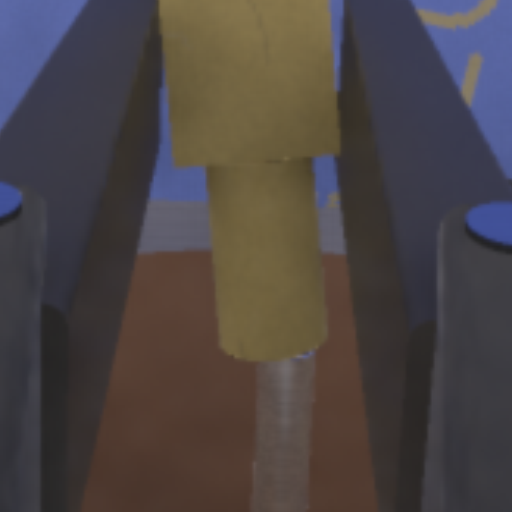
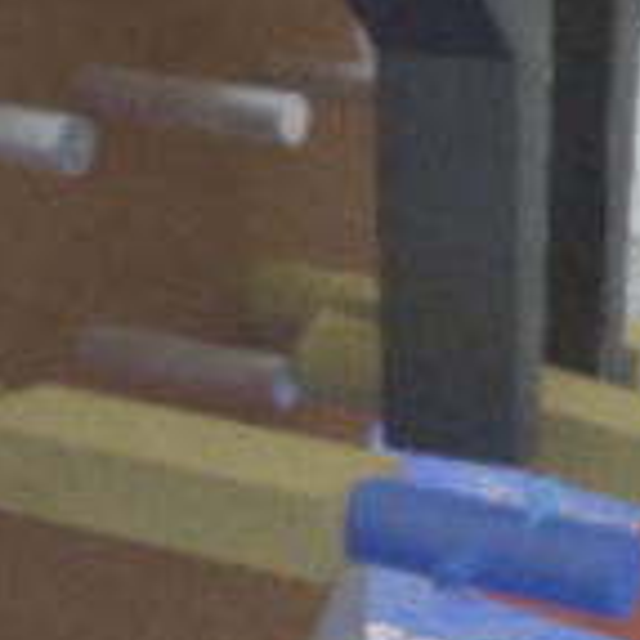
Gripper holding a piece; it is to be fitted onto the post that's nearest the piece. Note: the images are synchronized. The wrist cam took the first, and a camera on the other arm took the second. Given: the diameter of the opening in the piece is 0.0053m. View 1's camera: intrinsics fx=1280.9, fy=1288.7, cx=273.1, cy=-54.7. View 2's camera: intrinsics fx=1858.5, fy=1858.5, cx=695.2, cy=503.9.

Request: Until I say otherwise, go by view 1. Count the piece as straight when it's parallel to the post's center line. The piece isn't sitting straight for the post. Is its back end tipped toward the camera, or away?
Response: Away
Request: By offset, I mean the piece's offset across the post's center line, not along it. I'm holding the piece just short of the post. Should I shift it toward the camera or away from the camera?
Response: I should shift it away from the camera.
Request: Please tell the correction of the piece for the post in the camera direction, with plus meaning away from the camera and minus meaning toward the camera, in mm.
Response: +3 mm
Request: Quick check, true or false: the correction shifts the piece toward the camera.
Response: False
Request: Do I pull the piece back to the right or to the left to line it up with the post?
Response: right
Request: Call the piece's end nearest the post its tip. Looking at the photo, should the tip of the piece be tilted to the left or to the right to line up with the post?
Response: To the left.
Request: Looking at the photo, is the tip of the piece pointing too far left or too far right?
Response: It's pointing too far right.
